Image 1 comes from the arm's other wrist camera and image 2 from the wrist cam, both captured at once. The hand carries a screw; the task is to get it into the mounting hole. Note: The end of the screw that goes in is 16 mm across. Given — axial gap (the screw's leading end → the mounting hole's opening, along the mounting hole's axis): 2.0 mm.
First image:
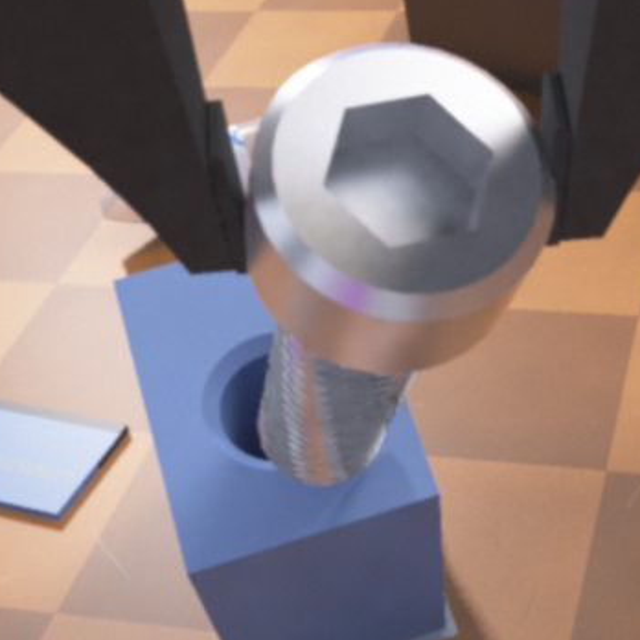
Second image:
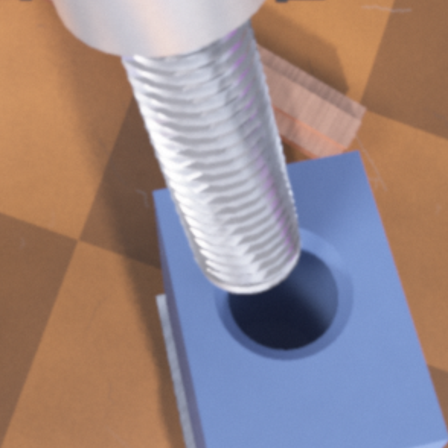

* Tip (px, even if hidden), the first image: (319, 427)
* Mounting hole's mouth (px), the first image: (279, 398)
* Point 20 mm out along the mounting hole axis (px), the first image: (259, 319)
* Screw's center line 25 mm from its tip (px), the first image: (342, 362)
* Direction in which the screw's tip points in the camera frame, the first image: [-0.21, 0.34, 0.92]
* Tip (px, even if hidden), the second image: (248, 248)
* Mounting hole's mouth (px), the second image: (283, 291)
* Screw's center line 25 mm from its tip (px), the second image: (218, 147)
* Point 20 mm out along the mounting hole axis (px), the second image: (292, 240)
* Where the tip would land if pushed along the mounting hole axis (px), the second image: (248, 253)
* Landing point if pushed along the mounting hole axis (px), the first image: (321, 434)

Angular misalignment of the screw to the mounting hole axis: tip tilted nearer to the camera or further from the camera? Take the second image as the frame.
Nearer

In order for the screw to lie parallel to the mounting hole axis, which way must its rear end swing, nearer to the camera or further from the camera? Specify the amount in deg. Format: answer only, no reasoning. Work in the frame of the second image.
9.2° nearer

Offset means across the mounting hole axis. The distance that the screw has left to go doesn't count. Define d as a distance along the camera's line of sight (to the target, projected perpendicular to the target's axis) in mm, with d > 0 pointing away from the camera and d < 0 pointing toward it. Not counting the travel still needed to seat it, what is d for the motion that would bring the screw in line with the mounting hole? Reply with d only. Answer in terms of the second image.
-5

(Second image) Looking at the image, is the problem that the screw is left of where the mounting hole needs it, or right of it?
It's left of it.

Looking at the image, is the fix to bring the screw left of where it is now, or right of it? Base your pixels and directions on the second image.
The fix is to bring it right.

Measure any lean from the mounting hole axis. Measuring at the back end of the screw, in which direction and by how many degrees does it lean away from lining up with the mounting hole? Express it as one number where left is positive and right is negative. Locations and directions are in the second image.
+11.7°

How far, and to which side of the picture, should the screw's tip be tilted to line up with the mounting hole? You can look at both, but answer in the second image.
11.7° to the left
